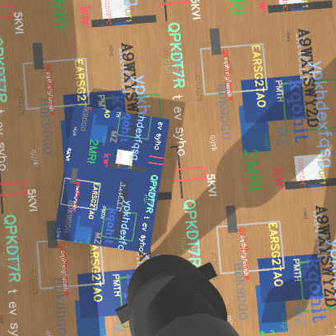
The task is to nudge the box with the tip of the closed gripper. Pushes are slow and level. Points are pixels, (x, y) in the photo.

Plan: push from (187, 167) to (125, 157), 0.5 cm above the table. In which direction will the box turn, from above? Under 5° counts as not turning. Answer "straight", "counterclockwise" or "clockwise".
counterclockwise
